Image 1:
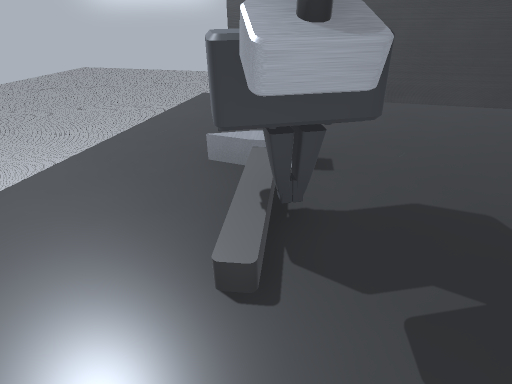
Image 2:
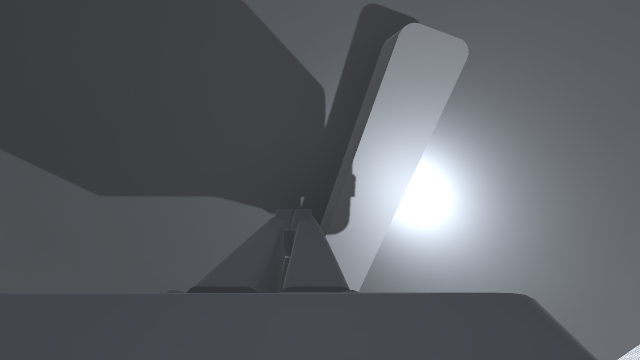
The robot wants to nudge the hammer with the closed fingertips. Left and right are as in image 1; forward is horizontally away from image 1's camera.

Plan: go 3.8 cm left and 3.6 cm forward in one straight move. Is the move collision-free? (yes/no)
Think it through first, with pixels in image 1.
Path of the gripper's tip: (290, 198) to (239, 177)
Height above the table: 1.1 cm to 1.1 cm
After 0.4 cm, a finger hits the hammer at (271, 182).
Answer: no
